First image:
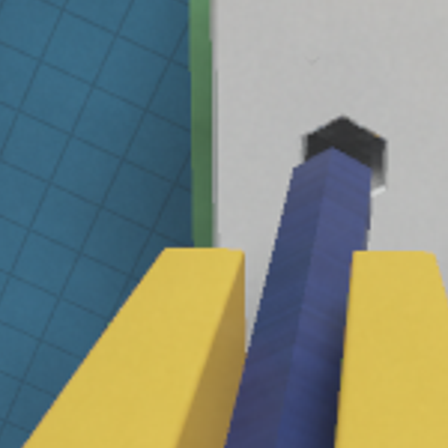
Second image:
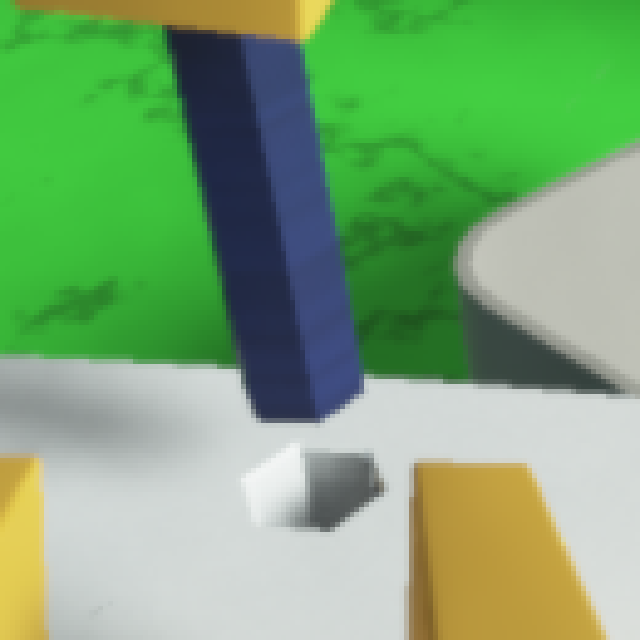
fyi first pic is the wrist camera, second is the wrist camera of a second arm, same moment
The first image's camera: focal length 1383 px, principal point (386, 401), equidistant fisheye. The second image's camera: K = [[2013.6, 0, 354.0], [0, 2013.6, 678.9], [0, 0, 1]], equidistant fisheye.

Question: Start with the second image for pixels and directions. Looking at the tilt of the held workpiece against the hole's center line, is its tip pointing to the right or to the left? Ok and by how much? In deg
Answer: Right, 0.9°
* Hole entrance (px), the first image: (342, 163)
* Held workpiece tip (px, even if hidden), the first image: (333, 186)
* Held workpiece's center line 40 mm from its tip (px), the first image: (295, 396)
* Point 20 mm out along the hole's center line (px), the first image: (334, 239)
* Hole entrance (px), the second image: (313, 484)
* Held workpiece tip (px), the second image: (305, 395)
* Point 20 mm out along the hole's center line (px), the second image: (269, 252)
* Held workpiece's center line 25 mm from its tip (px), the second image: (240, 77)
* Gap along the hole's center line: 7.6 mm
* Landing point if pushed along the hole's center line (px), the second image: (320, 480)
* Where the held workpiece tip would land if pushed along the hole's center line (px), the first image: (336, 160)
